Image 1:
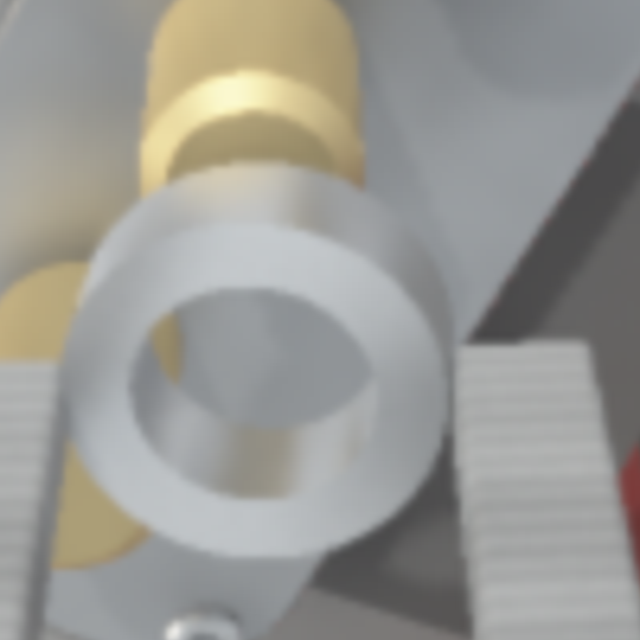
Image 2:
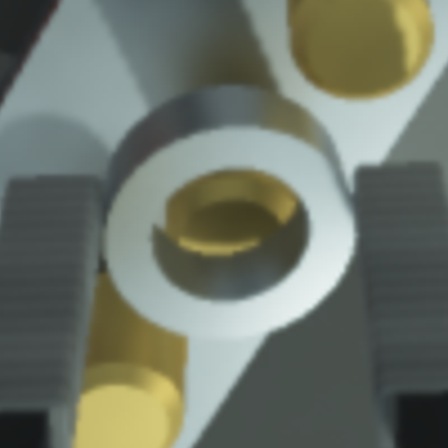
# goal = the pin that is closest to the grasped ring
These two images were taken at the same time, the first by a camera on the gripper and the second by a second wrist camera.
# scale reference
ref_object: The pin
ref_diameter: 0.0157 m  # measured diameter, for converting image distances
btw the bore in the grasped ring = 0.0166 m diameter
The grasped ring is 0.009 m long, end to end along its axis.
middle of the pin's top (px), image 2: [234, 245]
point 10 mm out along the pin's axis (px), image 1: [250, 260]
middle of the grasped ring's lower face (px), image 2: [223, 189]
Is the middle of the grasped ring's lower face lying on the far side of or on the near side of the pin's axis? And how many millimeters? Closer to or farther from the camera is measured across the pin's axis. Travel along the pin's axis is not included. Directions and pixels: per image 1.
9.3 mm to the far side
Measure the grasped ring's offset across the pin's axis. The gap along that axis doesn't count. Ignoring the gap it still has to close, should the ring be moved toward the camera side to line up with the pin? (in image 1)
Yes
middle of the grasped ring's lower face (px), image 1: [267, 327]
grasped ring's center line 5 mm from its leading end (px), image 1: [259, 365]
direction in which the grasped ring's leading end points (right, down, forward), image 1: [0.03, -0.38, 0.93]
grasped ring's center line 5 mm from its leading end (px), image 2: [228, 215]
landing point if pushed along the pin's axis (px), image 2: [224, 173]
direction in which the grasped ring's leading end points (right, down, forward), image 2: [-0.17, -0.40, 0.90]
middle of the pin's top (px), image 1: [252, 187]
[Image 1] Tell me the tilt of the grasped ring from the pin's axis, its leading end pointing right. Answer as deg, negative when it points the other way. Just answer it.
6
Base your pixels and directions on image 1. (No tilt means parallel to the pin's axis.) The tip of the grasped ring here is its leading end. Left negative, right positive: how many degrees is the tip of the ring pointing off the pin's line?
6°
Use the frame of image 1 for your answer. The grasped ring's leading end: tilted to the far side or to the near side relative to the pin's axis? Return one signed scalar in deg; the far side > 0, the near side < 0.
0
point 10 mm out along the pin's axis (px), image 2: [233, 300]
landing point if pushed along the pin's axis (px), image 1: [267, 304]
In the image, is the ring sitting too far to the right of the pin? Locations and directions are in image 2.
No
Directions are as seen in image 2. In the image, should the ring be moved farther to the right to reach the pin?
Yes
